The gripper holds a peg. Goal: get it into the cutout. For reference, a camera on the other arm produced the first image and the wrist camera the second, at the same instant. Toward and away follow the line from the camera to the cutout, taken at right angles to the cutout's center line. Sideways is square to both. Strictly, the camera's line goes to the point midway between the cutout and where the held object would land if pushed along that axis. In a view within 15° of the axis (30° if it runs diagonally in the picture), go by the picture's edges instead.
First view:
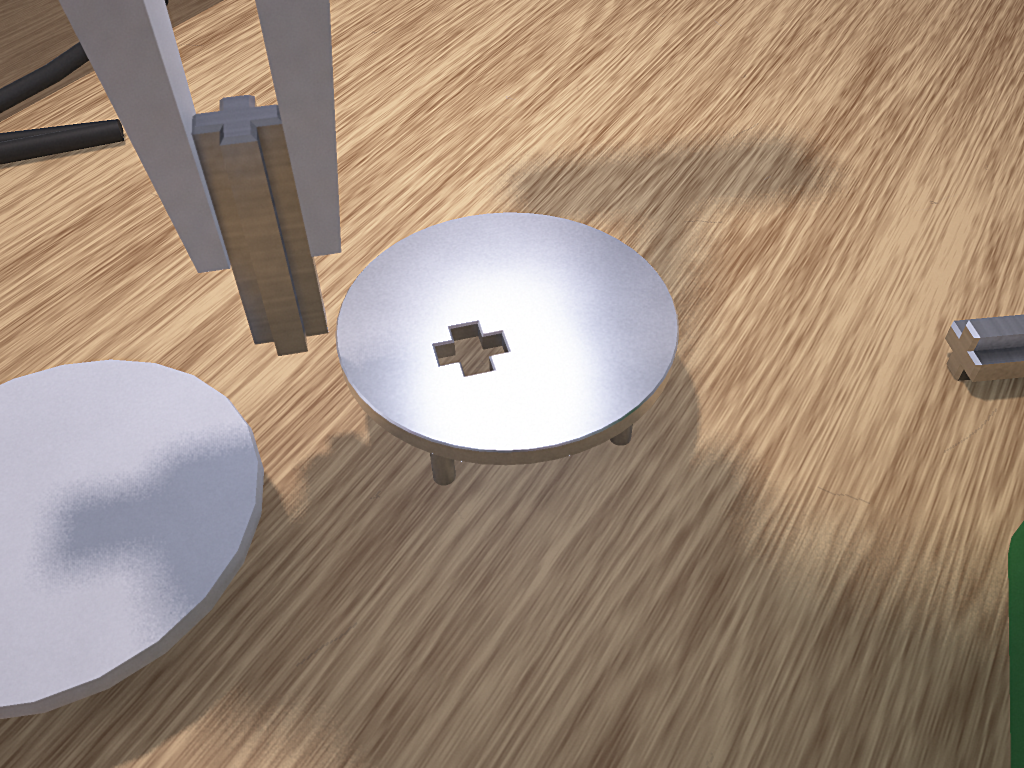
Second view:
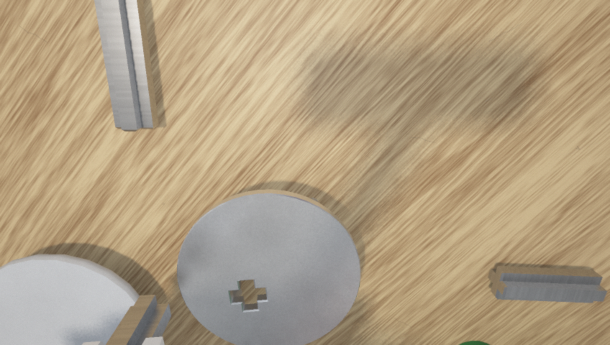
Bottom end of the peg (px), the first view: x=291, y=332
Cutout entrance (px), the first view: x=471, y=347
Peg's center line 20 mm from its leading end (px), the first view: x=271, y=253
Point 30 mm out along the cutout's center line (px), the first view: x=463, y=235
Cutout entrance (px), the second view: x=248, y=296
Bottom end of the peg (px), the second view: x=151, y=309
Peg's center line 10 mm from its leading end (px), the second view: x=141, y=328
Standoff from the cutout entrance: 9.6 mm
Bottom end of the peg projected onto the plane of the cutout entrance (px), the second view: x=160, y=293
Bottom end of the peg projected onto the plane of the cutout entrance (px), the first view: x=300, y=364
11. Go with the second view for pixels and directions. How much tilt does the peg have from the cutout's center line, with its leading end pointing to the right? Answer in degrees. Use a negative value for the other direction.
-0.3
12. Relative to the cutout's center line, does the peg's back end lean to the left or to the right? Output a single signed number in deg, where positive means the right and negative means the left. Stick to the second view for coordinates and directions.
0.3
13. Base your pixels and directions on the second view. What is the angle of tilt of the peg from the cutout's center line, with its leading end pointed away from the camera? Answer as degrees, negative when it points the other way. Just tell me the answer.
1.6
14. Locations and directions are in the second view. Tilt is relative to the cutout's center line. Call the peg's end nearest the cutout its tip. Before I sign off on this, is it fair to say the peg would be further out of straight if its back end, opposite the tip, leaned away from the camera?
No
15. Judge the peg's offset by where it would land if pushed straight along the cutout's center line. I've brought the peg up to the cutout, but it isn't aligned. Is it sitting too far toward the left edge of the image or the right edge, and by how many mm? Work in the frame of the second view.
The left edge, 34.0 mm
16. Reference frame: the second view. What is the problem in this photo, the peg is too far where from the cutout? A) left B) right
A
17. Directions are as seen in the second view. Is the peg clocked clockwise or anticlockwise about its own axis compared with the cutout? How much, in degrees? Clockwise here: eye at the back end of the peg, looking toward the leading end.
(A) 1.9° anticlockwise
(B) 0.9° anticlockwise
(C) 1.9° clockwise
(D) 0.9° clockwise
C
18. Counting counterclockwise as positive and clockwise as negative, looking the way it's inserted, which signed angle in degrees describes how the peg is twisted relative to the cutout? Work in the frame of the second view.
-1.9°
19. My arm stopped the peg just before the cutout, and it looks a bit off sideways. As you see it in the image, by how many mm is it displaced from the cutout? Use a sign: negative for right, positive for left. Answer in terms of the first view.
+35.8 mm
